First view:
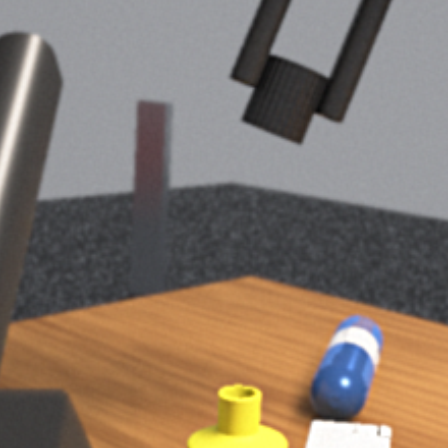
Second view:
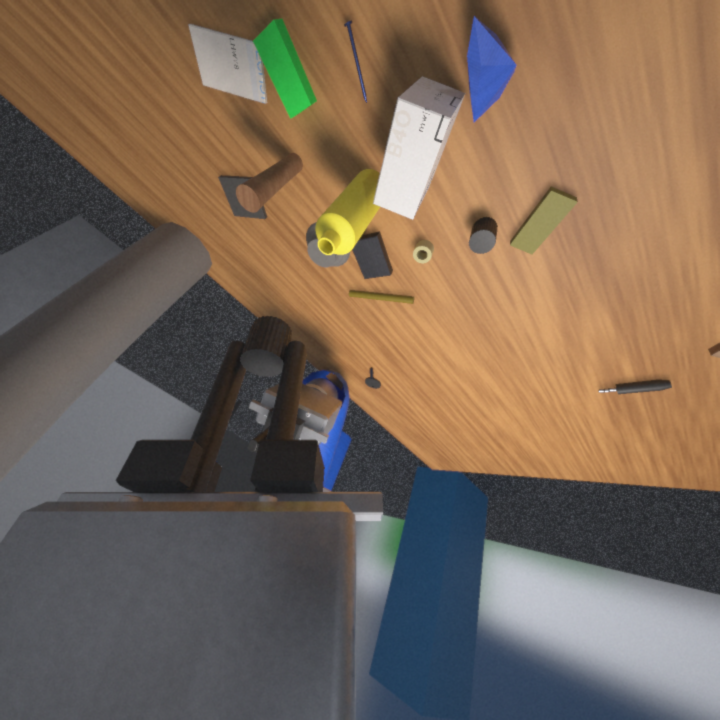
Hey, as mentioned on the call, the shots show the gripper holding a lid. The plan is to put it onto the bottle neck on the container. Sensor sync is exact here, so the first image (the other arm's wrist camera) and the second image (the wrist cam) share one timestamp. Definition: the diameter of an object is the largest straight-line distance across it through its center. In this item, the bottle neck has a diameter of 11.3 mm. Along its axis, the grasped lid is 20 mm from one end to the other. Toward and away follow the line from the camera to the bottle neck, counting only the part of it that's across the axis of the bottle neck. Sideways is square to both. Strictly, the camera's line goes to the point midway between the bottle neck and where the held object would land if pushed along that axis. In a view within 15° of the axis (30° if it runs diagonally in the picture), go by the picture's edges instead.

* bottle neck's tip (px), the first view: [239, 392]
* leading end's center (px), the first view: [270, 133]
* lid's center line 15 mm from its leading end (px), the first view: [291, 81]
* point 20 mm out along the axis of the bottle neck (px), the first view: [243, 320]
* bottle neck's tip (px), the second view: [326, 246]
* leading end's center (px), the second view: [272, 330]
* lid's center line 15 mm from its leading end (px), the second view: [265, 355]
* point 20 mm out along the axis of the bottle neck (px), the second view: [311, 265]
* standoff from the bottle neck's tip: 7.1 cm
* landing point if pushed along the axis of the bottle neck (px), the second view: [333, 247]
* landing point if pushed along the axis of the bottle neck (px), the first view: [257, 392]

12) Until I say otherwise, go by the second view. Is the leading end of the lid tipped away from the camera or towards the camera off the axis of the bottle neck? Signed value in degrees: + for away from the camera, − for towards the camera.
15.2

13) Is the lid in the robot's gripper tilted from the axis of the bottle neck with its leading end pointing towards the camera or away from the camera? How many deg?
away, 15.2°

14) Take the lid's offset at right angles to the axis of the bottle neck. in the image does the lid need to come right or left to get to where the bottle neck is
left

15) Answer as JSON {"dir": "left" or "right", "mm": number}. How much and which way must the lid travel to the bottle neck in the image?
{"dir": "left", "mm": 4}

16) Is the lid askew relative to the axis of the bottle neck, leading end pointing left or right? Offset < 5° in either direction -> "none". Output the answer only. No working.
left

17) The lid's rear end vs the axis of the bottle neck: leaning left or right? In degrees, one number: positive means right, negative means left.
13.6

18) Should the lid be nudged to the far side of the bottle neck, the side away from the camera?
Yes

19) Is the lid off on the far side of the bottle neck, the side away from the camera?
No

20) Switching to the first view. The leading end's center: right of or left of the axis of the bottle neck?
right

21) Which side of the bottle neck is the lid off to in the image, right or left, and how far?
Right, 5 mm

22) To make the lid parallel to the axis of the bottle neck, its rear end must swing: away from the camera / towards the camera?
towards

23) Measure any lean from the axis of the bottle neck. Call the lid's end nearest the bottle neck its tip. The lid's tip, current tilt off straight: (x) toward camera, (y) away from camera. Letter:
x
